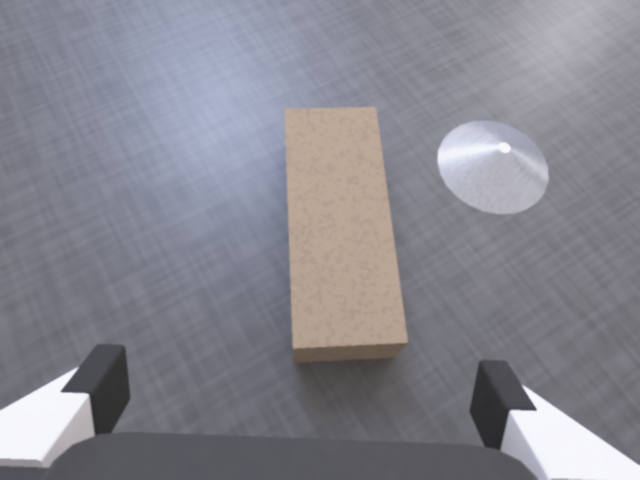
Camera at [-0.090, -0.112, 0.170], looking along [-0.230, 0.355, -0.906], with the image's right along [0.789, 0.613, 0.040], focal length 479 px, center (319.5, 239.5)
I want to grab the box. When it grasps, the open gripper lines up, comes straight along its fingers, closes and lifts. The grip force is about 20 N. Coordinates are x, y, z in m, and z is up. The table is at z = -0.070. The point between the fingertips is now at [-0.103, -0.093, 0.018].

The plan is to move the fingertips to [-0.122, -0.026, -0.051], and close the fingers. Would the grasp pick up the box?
Yes
